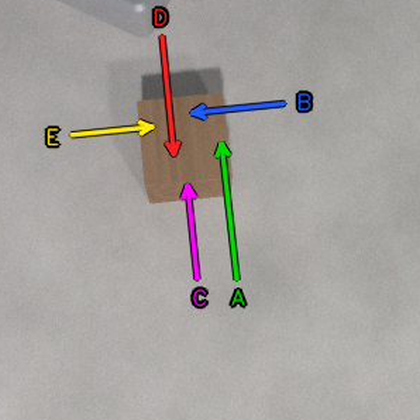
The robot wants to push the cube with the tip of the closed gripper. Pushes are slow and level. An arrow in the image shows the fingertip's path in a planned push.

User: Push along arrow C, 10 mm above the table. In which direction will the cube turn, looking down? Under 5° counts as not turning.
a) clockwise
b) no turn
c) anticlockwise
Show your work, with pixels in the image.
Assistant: The push goes from [197, 278] to [187, 185].
In the image, it goes mostly up.
The center of mass is at [185, 150].
The push's line passes through the center of mass.
Pushing up, through the center of mass, slides it with almost no turn.
Answer: b
